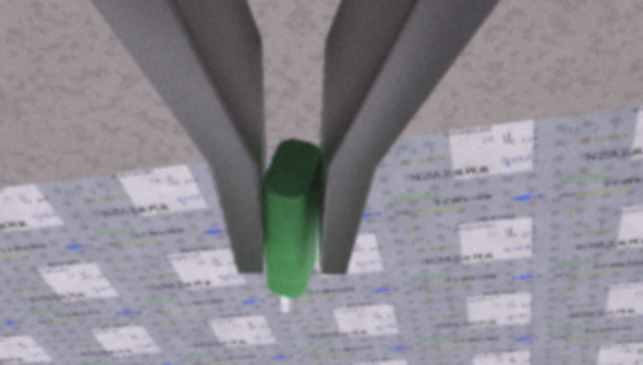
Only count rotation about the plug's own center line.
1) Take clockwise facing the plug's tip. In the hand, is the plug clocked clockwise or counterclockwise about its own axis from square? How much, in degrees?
counterclockwise, 17.2°
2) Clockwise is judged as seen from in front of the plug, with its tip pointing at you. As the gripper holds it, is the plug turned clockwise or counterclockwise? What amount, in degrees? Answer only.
counterclockwise, 17.2°
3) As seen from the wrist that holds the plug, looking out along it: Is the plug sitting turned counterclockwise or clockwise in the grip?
clockwise
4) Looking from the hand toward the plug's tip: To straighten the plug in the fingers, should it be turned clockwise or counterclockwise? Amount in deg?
counterclockwise, 17.2°
